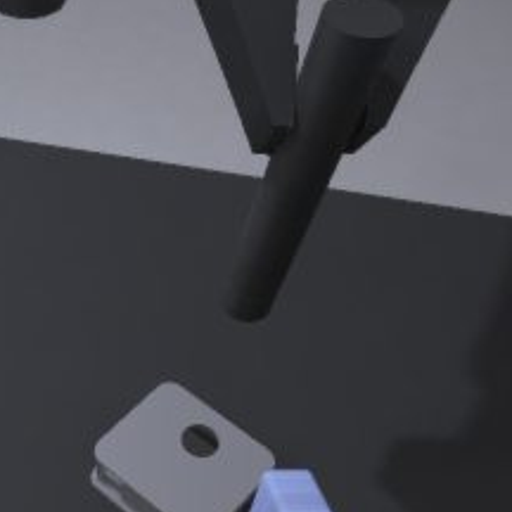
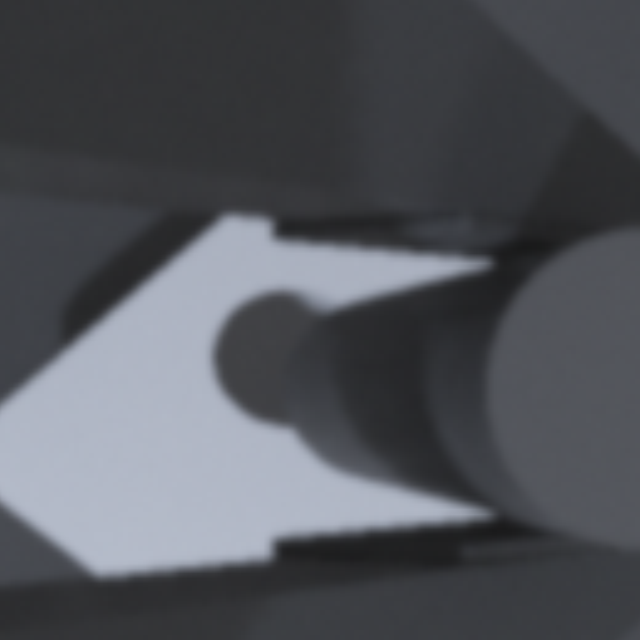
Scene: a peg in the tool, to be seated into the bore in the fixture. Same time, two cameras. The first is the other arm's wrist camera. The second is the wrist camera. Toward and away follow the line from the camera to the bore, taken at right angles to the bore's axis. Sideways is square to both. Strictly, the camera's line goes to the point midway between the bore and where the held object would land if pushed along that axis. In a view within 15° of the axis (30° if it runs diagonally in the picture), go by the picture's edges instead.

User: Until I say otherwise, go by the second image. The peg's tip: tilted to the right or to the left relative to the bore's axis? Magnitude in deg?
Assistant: 0°
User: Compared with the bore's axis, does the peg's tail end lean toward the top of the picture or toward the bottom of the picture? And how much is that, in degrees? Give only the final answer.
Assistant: 0°
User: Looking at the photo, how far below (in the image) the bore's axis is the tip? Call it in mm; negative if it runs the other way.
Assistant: 4.2
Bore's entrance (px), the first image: x=200, y=440
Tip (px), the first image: x=245, y=302
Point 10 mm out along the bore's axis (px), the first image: x=205, y=429
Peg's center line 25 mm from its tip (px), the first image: x=270, y=240
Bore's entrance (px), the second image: x=292, y=358
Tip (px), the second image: x=387, y=389
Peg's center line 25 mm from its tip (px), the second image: x=442, y=389
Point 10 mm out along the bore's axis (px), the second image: x=302, y=357
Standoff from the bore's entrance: 85.6 mm
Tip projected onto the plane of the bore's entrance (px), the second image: x=273, y=389
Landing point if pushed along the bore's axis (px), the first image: x=191, y=436
